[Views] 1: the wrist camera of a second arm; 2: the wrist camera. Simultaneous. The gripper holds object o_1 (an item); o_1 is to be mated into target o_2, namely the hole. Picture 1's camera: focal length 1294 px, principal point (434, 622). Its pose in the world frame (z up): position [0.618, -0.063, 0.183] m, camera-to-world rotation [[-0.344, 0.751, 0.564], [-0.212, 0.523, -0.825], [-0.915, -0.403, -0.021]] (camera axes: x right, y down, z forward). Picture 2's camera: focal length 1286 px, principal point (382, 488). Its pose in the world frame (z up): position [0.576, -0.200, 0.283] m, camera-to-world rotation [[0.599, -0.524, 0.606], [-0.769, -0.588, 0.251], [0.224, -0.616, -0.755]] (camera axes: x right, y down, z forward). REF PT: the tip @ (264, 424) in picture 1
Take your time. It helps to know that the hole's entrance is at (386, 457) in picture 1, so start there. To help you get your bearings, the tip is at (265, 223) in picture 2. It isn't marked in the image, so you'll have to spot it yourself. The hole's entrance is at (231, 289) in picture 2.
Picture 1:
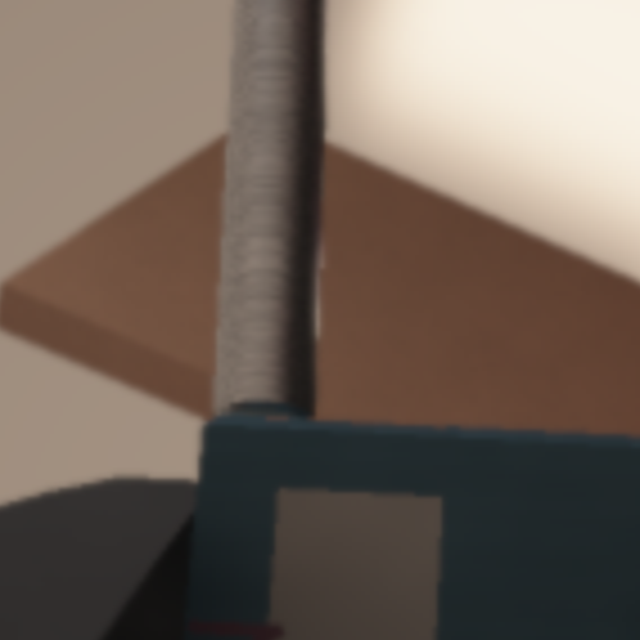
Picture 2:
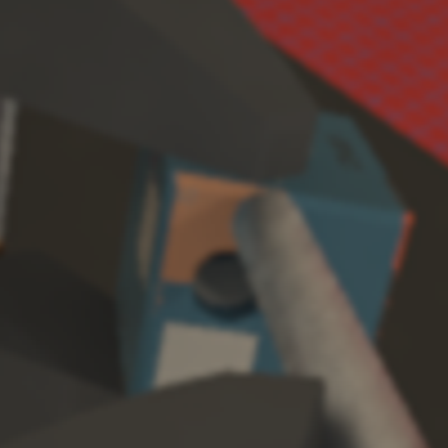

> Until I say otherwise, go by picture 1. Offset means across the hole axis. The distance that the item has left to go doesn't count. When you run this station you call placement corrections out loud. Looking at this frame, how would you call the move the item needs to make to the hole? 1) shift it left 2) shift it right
2
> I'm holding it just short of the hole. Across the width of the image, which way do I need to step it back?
To the right.
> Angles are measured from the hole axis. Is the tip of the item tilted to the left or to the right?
The tip is tilted to the right.
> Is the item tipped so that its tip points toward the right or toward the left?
Its tip points toward the right.
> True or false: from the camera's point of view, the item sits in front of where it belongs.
False
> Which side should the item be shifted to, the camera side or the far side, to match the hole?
The camera side, 2 mm.
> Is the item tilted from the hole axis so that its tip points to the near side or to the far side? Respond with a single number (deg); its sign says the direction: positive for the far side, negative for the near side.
-1
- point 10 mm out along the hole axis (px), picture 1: (394, 319)
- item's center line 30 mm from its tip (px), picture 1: (280, 40)
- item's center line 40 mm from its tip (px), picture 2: (343, 392)
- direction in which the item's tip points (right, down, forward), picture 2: [-0.22, -0.49, 0.84]
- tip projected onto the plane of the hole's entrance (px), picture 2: (262, 214)
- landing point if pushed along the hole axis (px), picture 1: (262, 458)
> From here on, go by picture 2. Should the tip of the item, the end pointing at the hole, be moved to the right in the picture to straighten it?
Yes
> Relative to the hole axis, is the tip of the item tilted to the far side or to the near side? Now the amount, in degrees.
far side, 1°
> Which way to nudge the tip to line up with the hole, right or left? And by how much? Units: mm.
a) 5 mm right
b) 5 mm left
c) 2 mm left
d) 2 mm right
b
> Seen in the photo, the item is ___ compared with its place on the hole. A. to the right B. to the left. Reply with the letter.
A
